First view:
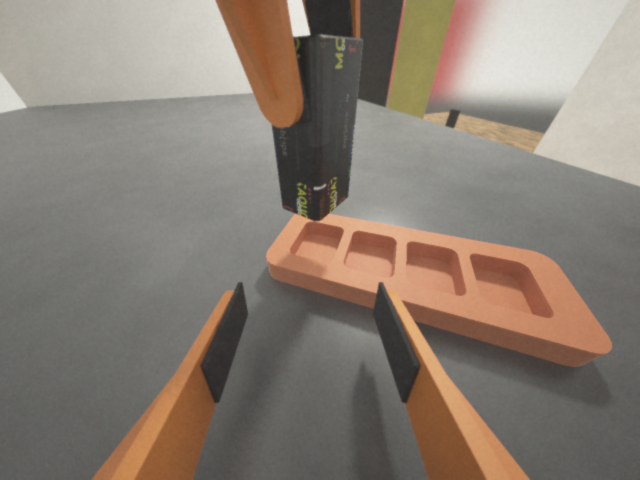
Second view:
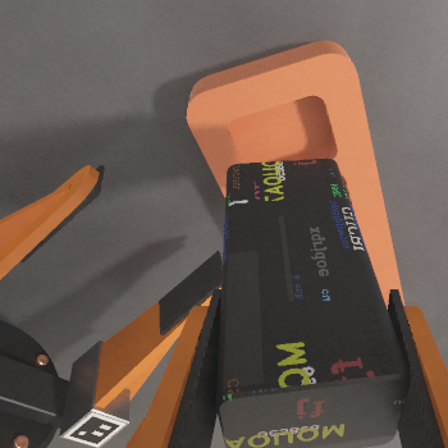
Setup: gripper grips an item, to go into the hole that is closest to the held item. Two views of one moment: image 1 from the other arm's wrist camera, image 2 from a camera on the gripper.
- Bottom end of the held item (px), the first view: (316,201)
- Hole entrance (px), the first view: (318,239)
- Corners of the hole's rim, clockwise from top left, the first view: (307,220), (345,227), (331,264), (287,252)
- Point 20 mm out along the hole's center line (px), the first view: (317,212)
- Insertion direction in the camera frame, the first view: [0.03, 0.78, 0.63]
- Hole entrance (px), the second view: (284,141)
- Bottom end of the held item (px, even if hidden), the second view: (283,194)
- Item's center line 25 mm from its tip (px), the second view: (292,258)
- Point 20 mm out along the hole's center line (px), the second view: (290,175)
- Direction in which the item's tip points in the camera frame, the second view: [-0.13, -0.58, 0.80]
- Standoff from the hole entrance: 28.4 mm
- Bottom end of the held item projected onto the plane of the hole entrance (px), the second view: (276,144)
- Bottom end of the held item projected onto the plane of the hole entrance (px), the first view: (316,242)
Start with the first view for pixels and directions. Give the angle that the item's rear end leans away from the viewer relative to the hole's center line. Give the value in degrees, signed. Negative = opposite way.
0.0
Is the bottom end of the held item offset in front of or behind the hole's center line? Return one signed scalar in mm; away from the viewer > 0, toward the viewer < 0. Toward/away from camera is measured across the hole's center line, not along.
-2.7
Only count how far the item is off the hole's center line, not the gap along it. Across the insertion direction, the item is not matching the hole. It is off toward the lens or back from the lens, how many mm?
Toward the lens, 2.7 mm.
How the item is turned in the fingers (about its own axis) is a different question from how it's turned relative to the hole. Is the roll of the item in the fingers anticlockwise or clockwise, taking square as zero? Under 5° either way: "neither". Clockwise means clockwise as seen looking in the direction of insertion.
neither
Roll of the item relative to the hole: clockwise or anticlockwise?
Clockwise
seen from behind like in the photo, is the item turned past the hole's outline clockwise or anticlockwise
clockwise
